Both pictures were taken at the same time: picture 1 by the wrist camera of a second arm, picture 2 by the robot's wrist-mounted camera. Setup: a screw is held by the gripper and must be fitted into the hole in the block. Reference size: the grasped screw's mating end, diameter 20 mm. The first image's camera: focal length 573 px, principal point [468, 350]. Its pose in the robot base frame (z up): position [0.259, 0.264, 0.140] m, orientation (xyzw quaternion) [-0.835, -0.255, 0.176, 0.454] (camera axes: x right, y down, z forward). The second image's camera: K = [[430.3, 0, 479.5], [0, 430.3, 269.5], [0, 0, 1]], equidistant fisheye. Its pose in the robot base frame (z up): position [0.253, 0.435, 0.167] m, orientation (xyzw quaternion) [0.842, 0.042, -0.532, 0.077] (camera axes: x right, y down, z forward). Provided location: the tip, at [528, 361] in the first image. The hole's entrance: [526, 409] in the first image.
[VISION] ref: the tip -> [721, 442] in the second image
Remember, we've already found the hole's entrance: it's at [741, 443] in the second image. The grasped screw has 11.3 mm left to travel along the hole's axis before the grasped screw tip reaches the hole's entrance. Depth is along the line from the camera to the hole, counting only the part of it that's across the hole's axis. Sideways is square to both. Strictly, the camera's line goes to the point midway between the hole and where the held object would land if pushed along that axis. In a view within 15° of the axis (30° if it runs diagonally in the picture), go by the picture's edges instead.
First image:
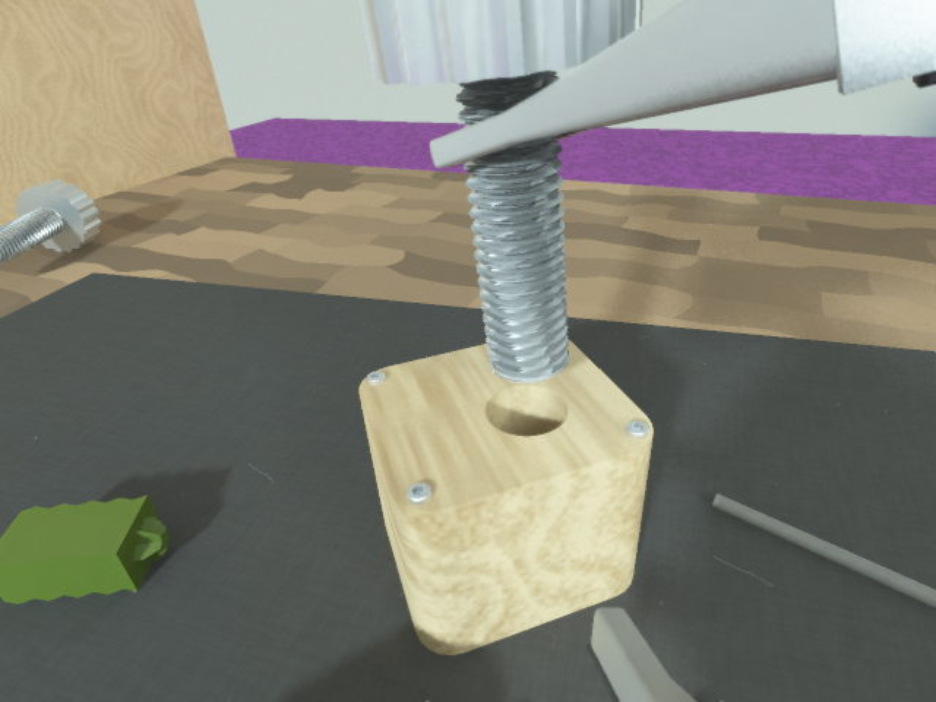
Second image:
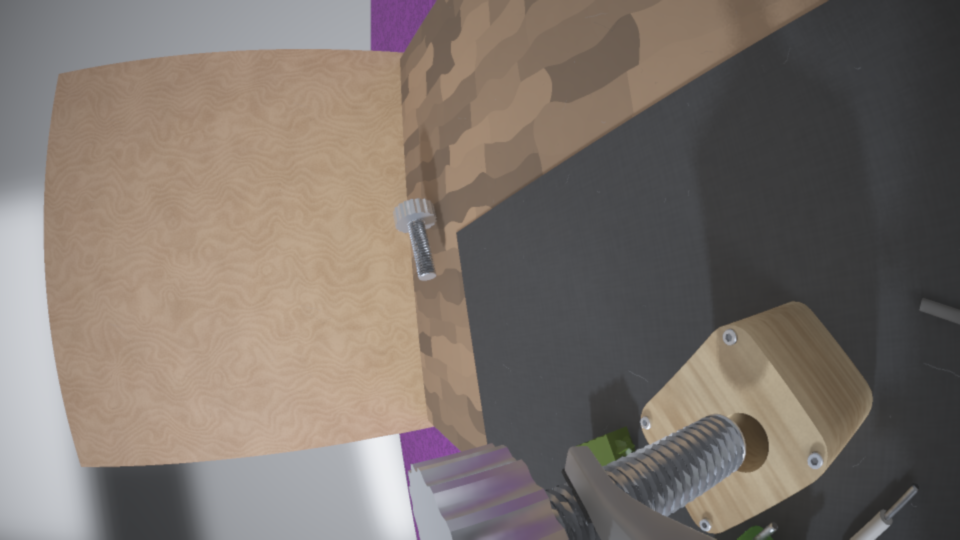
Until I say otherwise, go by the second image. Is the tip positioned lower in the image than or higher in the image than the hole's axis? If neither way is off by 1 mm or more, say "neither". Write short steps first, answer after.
Tip at [721, 442], hole at [741, 443]
Gap along the axis ≈ 11.3 mm
Pushed straight in, it lands at [740, 430]
Its miss has a component of 11.5 px toward the top of the picture
Scale that way ≈ 3.0 px/mm
Offset = 11.5 / 3.0 = 3.8 mm
=> higher
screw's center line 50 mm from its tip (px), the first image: [511, 153]
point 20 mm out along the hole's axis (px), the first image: [525, 340]
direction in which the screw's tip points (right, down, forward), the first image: [0.12, 0.83, 0.54]
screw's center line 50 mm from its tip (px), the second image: [586, 515]
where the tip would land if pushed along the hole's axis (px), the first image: [528, 398]
